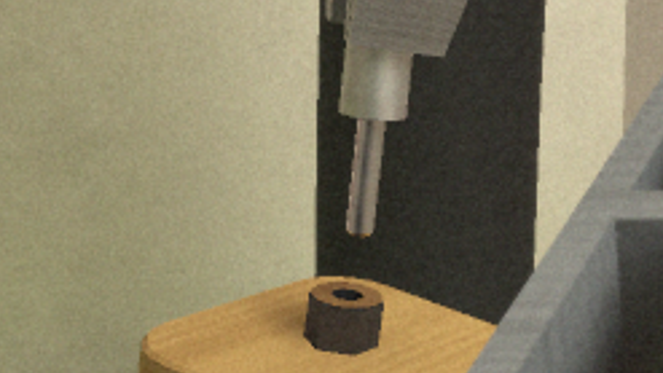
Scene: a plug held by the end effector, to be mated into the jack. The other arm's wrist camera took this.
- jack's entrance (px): (347, 294)
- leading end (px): (359, 234)
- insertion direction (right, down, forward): [-0.17, 0.97, 0.18]
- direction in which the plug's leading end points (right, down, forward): [-0.12, 0.99, 0.09]
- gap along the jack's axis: 10.1 mm
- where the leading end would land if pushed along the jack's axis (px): (350, 299)

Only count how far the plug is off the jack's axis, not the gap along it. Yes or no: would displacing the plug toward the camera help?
No

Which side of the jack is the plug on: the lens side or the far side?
the lens side

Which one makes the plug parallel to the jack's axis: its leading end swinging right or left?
left

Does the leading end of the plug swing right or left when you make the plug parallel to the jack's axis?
left
